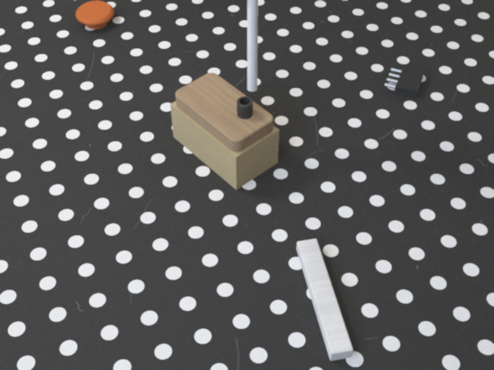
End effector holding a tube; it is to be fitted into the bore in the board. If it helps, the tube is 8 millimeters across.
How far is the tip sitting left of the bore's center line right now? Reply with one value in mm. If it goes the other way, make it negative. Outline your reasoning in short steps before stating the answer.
Tip at [252, 89], bore at [244, 101]
Gap along the axis ≈ 2.1 mm
Pushed straight in, it lands at [252, 91]
Its miss has a component of 7.3 px right
Scale that way ≈ 1.25 px/mm
Offset = 7.3 / 1.25 = 5.8 mm
Answer: -5.8
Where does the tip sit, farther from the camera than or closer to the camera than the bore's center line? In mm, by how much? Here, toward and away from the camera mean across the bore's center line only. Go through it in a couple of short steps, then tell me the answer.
Tip at [252, 89], bore at [244, 101]
Gap along the axis ≈ 2.1 mm
Pushed straight in, it lands at [252, 91]
Its miss has a component of 10.1 px farther from the camera
Scale that way ≈ 0.83 px/mm
Offset = 10.1 / 0.83 = 12.2 mm
Answer: Farther, 12.2 mm
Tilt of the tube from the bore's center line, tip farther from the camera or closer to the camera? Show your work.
If it were straight, the tube would be seen about 49° from end-on
It's seen about 61° from end-on
Its tail end leans 61 - 49 = 12° farther from the camera, so its tip points closer to the camera
Answer: Closer
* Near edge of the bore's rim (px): [244, 104]
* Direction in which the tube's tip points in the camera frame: [0.00, 0.81, 0.59]
